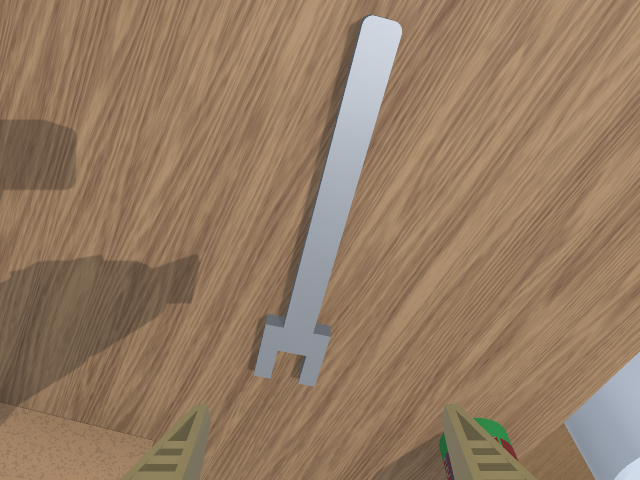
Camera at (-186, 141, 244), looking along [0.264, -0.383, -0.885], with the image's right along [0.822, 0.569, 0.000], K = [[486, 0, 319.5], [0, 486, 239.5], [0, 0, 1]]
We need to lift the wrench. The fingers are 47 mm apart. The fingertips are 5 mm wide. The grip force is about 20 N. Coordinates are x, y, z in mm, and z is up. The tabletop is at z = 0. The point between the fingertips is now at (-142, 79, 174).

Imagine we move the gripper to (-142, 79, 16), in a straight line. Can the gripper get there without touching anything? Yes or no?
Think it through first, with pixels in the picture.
Path of the gripper's tip: (326, 413) to (322, 160)
Height above the table: 174 mm to 16 mm
Nothing is in the way.
Answer: Yes
